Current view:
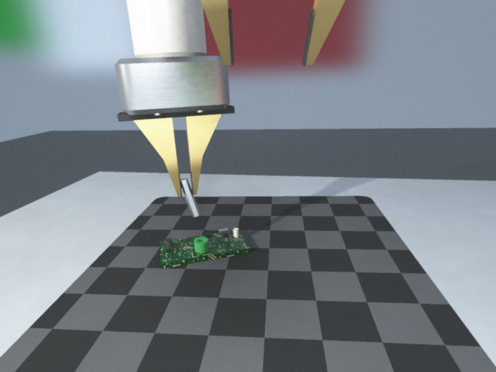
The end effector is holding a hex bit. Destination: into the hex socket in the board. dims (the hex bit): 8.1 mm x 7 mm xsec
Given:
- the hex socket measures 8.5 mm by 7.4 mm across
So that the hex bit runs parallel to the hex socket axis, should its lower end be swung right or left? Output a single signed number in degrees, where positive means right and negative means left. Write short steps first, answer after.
Lower end at (196, 216)
30 mm back along its center line: (186, 187)
If it were straight, that would be at (193, 187)
The difference has a component of 7.5 px left
At about 1.07 px/mm, that's 7.5 / 1.07 = 7.0 mm
Its back end leans asin(7.0 / 30) = 13° that way, so its lower end points right
=> -13
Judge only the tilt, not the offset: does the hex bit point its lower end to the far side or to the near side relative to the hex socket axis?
Near side
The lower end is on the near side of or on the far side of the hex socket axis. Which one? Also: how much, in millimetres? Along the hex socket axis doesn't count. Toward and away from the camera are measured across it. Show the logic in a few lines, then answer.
Lower end at (196, 216), hex socket at (201, 240)
Gap along the axis ≈ 28.3 mm
Pushed straight in, it lands at (199, 241)
Its miss has a component of 1.1 px to the near side
Scale that way ≈ 0.48 px/mm
Offset = 1.1 / 0.48 = 2.3 mm
=> 2.3 mm to the near side
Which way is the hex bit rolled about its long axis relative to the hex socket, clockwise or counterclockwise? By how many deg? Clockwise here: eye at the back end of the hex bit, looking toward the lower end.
Hard to tell from this view: probably between 26° clockwise and 29° counterclockwise. I'd look again from closer, or from another side.
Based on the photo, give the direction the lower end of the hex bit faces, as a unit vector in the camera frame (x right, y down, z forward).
[0.30, 0.93, 0.20]
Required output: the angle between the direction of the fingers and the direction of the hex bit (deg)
17
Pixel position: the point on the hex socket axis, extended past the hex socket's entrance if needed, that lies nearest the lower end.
(198, 214)
